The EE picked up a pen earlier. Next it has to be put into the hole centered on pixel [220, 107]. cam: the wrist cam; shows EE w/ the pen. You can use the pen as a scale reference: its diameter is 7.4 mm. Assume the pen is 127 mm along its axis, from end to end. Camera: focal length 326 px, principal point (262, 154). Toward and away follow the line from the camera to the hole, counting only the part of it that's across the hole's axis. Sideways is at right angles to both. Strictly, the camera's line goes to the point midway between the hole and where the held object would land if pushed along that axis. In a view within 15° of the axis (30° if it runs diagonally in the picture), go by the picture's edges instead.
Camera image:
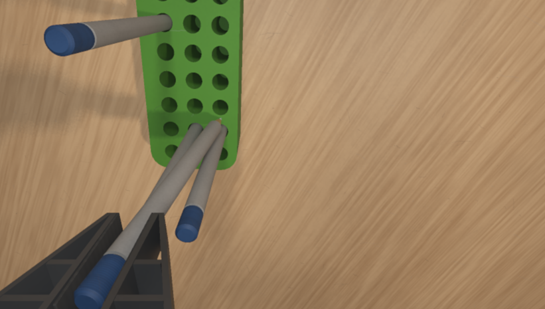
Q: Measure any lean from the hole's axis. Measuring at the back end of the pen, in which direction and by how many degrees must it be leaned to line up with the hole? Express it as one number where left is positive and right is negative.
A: -6°
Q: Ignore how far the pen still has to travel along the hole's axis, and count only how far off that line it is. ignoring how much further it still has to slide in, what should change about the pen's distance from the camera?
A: make it closer
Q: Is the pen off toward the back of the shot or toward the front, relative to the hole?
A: Toward the back
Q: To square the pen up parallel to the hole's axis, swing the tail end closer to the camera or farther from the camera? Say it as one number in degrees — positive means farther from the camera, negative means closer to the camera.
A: -3
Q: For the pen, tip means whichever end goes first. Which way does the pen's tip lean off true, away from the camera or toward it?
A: Toward
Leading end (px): (220, 118)
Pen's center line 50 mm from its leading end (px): (193, 155)
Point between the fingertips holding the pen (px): (138, 227)
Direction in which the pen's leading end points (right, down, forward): [0.12, -0.42, 0.90]
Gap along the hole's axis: 0 mm
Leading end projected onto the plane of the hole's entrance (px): (220, 118)
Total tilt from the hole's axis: 7°
